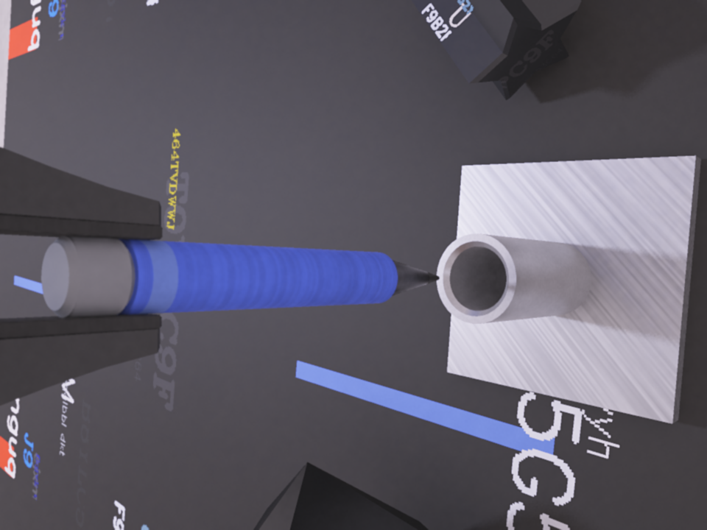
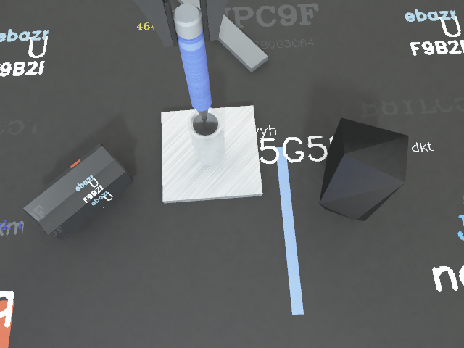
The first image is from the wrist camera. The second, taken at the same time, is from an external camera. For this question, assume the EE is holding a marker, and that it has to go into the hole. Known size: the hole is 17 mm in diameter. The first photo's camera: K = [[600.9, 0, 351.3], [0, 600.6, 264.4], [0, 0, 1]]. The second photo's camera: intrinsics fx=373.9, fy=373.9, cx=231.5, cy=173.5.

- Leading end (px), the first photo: (437, 277)
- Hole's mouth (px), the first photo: (474, 278)
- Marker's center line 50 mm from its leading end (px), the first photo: (289, 277)
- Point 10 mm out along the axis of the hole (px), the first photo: (453, 278)
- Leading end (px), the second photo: (204, 121)
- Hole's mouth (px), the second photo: (205, 122)
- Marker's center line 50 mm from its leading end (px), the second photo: (197, 76)
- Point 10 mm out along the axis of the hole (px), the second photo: (204, 115)
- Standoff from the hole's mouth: 10.6 mm
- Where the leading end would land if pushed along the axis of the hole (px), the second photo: (206, 128)
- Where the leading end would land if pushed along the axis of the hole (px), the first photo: (460, 278)

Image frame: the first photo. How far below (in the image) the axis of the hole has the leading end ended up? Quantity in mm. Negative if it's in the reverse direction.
-0.1

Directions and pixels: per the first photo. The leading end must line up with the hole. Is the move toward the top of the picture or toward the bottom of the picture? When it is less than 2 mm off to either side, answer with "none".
none

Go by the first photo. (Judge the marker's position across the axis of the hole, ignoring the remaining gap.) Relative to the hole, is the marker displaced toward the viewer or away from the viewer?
Away from the viewer

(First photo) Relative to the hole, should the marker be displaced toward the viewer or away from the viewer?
Toward the viewer

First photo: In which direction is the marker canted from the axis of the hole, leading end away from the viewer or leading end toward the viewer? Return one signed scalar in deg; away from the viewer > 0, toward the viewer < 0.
0.0

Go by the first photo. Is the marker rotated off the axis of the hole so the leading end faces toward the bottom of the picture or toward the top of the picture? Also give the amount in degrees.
0.0°

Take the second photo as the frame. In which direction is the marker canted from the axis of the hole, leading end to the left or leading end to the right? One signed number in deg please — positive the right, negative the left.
0.0
